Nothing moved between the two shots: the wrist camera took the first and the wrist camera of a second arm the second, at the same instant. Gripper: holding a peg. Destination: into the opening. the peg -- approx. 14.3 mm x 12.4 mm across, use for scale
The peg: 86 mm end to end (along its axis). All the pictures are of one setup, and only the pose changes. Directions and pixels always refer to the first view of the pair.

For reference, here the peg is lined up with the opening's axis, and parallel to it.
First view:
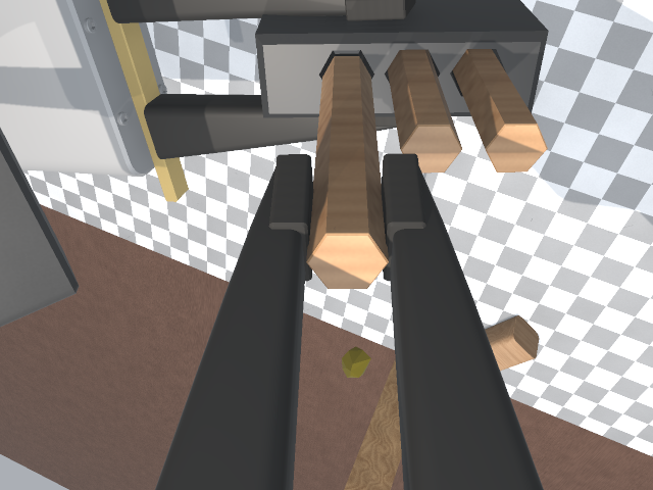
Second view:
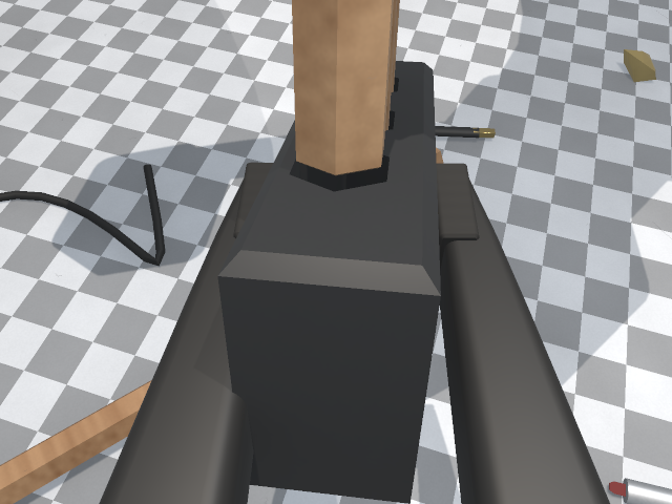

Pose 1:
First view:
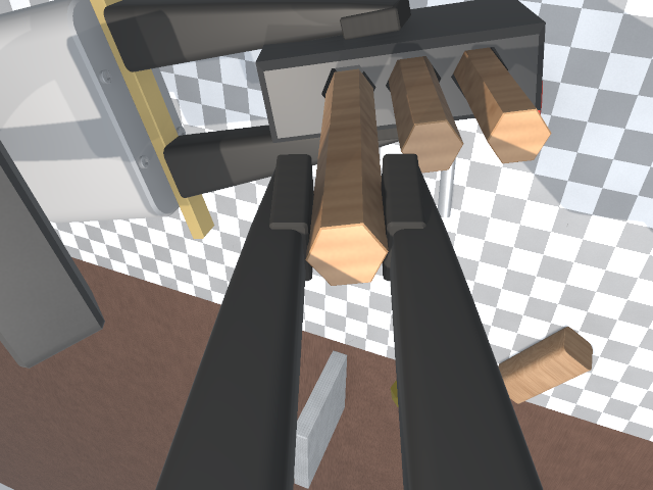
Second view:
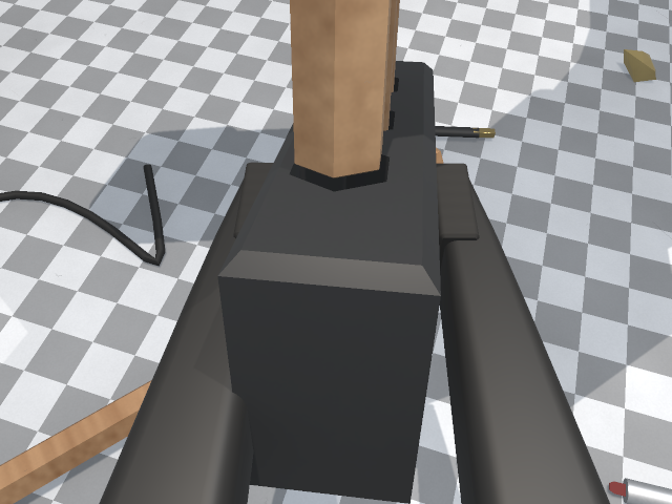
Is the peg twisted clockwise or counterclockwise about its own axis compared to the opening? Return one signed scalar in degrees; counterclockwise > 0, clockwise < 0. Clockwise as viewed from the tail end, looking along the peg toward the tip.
0

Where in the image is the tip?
(349, 90)

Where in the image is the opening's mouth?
(348, 90)

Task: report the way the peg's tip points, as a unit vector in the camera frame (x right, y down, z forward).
[0.03, -0.55, 0.84]

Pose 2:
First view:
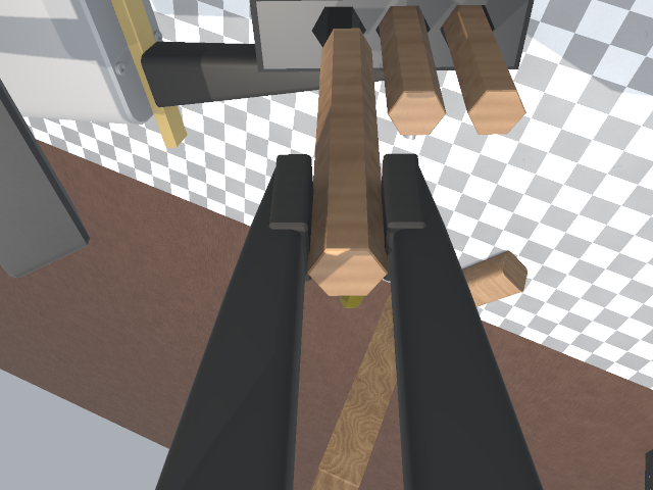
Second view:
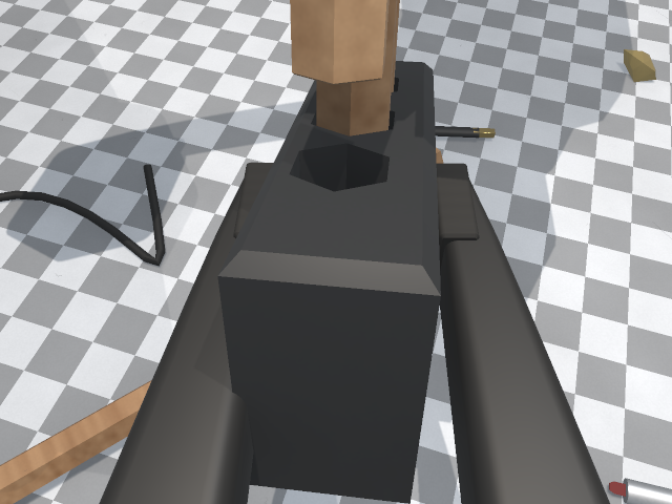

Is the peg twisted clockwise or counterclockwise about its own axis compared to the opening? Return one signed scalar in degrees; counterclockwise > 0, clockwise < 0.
0

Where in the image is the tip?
(346, 49)

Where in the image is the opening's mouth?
(338, 30)

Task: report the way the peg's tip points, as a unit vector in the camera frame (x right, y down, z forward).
[0.01, -0.70, 0.71]

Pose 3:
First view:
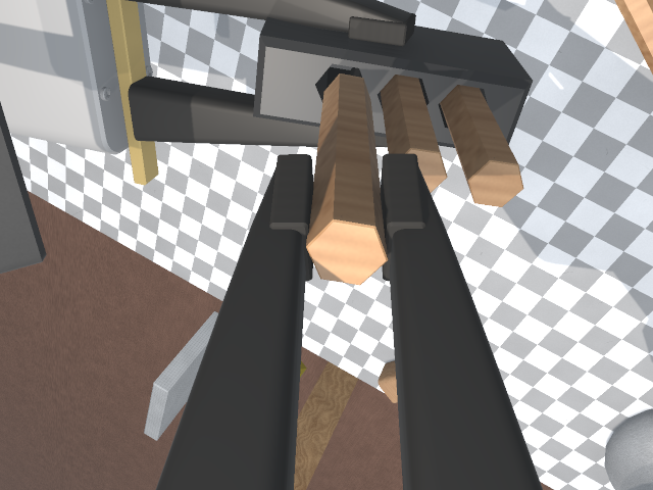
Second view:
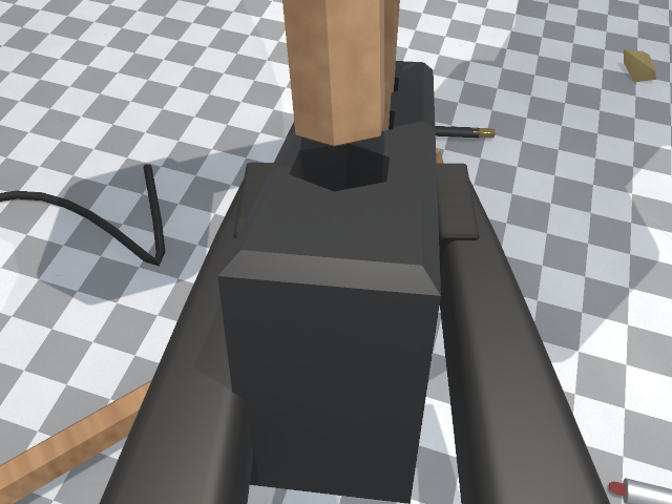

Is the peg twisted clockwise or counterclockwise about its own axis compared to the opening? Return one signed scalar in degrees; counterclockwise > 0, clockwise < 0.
-1

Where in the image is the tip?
(347, 95)

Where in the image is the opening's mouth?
(341, 88)

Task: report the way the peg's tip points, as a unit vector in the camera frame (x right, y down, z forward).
[0.02, -0.53, 0.85]

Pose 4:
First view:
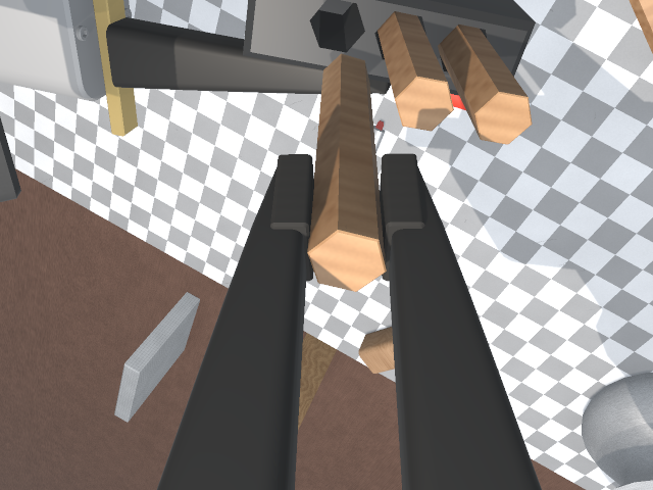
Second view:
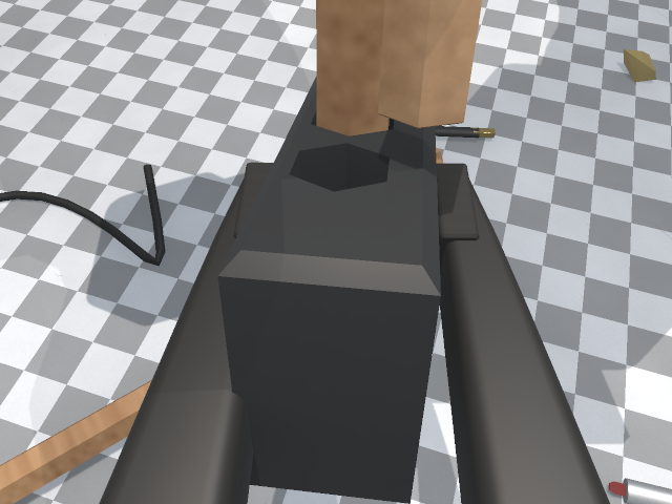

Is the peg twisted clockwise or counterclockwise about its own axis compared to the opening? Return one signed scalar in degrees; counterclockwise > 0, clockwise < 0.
-5

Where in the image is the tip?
(346, 76)

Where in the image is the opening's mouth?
(337, 26)

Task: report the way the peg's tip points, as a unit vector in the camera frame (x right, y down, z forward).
[0.01, -0.60, 0.80]

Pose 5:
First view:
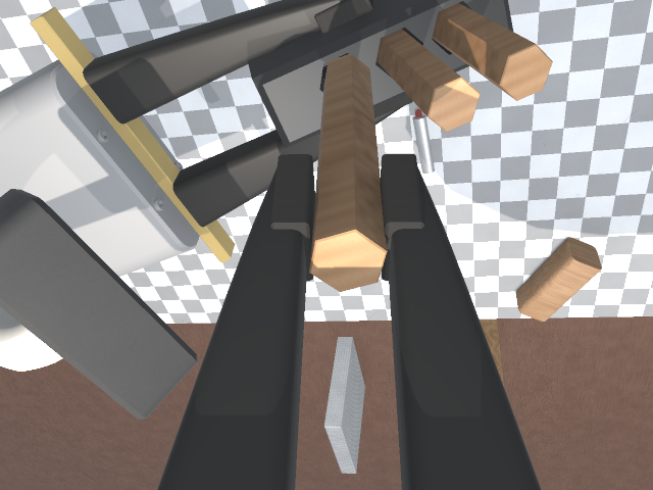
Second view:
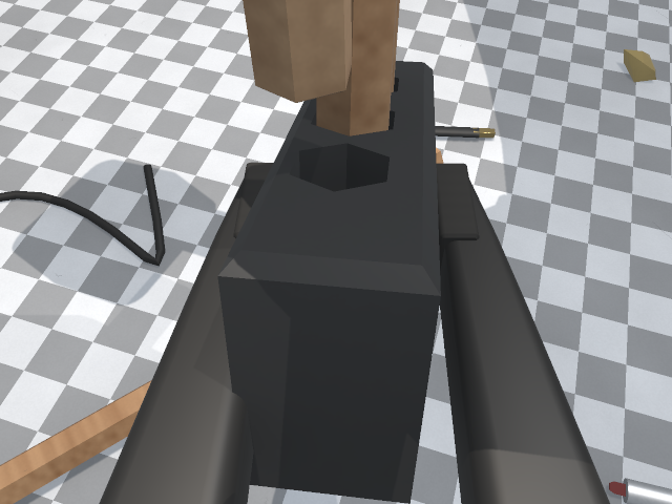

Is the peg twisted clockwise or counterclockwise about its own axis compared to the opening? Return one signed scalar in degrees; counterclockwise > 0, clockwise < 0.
-1

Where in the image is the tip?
(346, 76)

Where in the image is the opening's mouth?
(343, 79)

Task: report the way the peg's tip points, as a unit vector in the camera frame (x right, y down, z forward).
[0.01, -0.60, 0.80]
